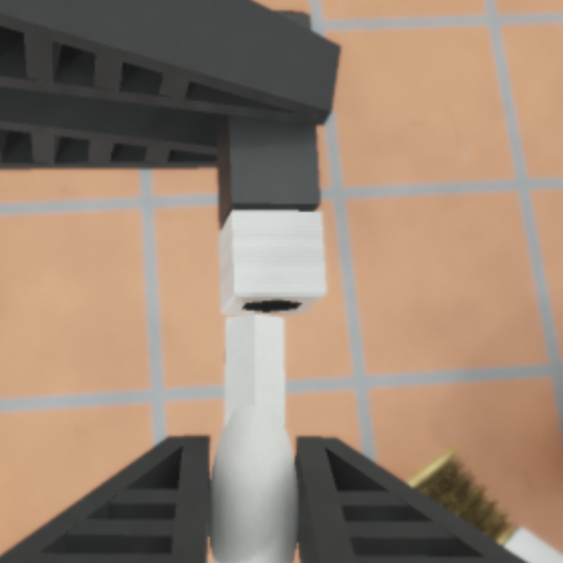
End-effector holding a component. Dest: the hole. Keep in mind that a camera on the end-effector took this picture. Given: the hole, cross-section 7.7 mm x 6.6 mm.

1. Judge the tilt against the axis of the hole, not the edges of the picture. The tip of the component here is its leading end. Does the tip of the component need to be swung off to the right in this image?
No.
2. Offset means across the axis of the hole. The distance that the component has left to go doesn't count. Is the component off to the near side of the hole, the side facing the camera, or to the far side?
near
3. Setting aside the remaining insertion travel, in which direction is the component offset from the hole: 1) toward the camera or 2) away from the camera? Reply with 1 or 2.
1
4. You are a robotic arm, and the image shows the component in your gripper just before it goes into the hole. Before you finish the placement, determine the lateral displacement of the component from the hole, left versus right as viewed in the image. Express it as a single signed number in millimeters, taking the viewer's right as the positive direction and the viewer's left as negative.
-2 mm
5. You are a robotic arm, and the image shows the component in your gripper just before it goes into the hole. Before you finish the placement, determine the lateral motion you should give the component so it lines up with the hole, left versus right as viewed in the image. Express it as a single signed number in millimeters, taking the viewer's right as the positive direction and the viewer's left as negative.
+2 mm
